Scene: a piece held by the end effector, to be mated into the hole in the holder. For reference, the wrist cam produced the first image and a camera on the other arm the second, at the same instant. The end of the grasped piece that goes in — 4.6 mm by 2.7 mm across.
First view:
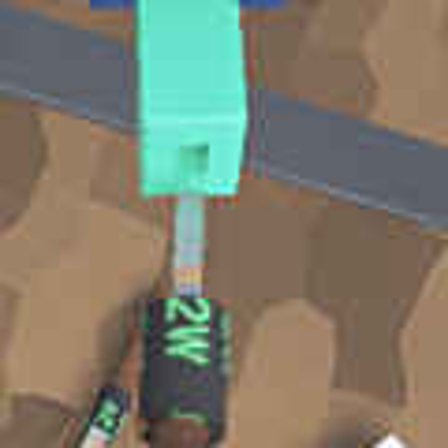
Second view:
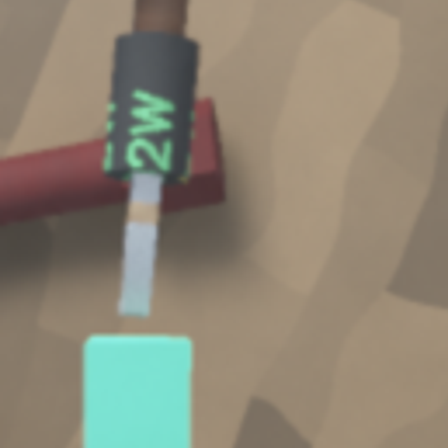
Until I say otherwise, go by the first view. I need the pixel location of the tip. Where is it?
(190, 202)
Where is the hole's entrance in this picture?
(191, 160)
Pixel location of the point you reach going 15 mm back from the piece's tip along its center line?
(184, 330)
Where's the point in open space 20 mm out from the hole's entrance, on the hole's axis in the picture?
(201, 335)
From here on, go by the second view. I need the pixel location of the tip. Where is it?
(133, 315)
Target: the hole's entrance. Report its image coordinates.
(135, 339)
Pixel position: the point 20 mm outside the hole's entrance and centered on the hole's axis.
(137, 129)
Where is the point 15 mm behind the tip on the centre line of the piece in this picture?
(147, 163)
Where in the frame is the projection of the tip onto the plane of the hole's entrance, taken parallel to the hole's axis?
(133, 340)
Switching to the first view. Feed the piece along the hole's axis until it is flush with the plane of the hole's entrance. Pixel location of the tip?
(189, 181)
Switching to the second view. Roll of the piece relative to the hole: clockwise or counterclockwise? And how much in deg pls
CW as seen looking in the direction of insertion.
Hard to tell from this view: somewhere between 12.0 degrees clockwise and 17.0 degrees counterclockwise. A closer look or another angle would help.
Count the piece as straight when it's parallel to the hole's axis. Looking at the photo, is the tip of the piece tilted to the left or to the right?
To the left.
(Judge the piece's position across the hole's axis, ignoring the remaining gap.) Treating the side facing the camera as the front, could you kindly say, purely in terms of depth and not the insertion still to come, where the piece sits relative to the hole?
Behind it
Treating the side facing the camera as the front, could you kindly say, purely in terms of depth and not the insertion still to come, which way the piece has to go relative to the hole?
Toward the front
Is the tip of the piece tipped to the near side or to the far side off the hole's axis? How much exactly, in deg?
near side, 0.3 degrees
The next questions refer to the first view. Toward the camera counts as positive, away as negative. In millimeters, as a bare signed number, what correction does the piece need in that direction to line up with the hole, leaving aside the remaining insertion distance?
3.4
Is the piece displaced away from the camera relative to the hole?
Yes
